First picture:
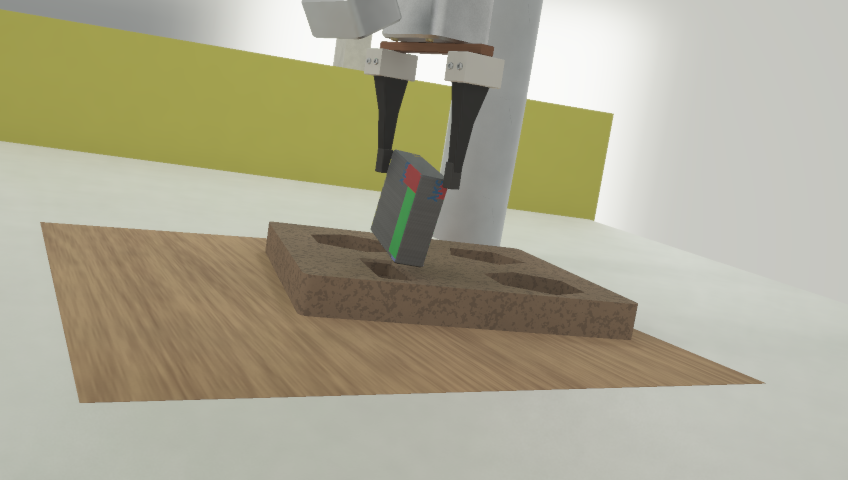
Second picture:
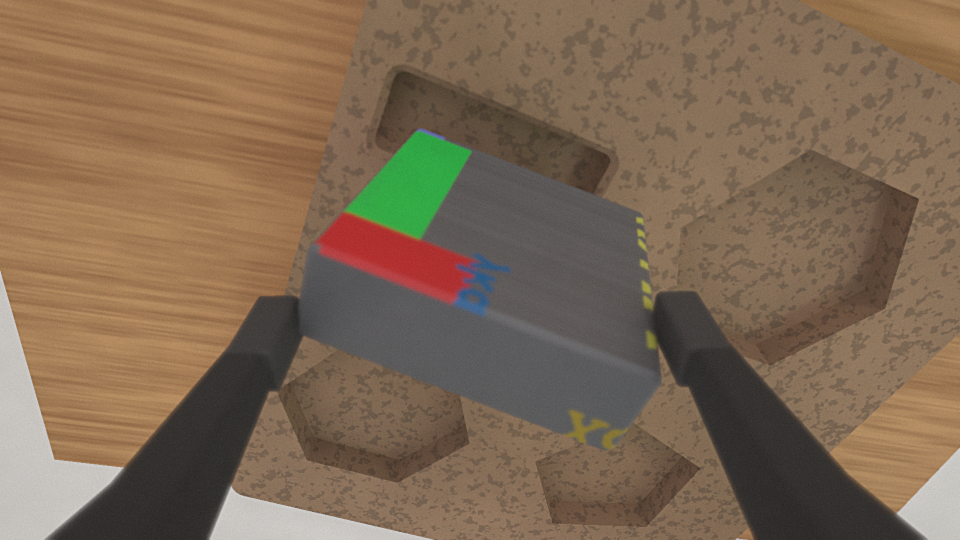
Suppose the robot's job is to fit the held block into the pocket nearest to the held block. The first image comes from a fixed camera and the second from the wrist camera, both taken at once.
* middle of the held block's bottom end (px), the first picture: (395, 248)
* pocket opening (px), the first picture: (387, 268)
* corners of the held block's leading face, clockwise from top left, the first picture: (370, 230), (395, 234), (421, 267), (395, 263)
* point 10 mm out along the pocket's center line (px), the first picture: (389, 253)
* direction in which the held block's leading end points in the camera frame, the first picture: [-0.29, 0.92, 0.28]
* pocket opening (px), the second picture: (494, 154)
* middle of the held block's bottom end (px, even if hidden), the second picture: (517, 203)
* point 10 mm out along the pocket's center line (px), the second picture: (495, 168)
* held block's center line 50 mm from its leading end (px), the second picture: (477, 326)
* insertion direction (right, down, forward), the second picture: [-0.01, -0.52, 0.85]
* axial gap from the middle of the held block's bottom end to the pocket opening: 12.6 mm
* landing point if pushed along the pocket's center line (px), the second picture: (513, 184)
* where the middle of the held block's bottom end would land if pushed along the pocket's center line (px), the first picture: (392, 267)

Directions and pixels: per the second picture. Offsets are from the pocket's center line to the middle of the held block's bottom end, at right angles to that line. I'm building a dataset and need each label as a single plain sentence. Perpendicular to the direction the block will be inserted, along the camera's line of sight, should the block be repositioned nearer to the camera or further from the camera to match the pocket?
It should be repositioned nearer to the camera.

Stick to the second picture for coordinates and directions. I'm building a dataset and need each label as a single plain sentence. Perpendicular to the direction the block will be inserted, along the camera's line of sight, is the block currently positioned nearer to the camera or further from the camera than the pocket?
It is positioned further from the camera.

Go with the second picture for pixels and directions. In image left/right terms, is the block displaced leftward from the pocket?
No

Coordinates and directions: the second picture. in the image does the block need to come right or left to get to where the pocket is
left

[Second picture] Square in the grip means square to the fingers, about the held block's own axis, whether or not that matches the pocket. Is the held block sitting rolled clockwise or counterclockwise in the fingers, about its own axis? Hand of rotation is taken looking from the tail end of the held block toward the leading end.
clockwise

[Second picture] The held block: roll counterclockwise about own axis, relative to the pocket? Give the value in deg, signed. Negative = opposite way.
5

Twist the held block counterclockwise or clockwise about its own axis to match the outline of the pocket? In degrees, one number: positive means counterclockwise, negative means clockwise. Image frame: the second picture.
-5

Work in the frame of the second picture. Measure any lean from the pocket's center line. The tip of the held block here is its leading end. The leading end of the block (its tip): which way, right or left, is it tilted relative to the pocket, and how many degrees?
Right, 12°

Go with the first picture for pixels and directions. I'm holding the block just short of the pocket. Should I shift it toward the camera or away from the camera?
I should shift it toward the camera.
